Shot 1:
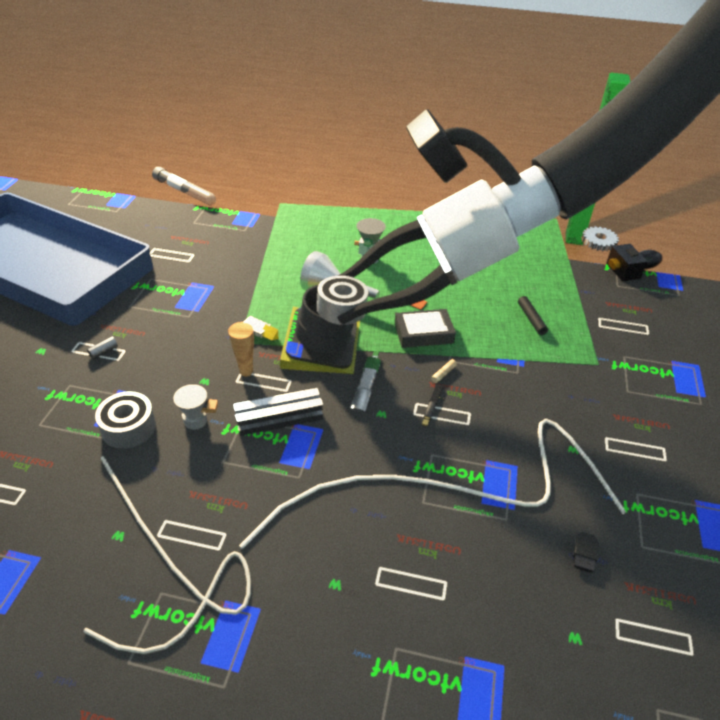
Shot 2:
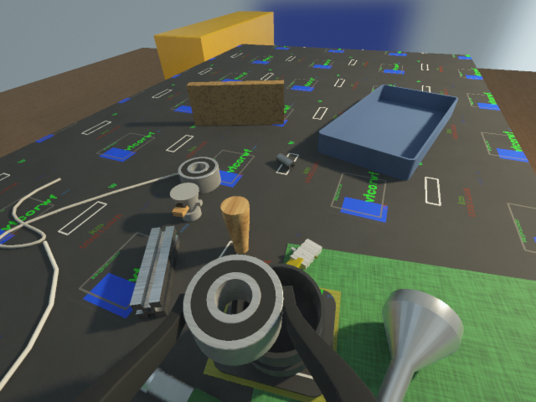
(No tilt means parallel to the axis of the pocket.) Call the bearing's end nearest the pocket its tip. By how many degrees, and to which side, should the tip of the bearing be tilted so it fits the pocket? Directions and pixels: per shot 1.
6° to the left
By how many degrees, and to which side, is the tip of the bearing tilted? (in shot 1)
6° to the right
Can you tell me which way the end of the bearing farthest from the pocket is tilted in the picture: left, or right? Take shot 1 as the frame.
Left
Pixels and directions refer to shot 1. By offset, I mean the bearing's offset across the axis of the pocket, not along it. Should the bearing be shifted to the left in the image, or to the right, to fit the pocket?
It should be shifted to the left.
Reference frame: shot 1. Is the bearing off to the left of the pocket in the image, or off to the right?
It's off to the right.
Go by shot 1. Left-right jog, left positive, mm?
12.5 mm
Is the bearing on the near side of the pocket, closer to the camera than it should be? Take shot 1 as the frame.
Yes
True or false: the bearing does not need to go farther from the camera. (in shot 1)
False
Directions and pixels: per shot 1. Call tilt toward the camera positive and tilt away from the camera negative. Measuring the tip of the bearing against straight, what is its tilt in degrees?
+2°
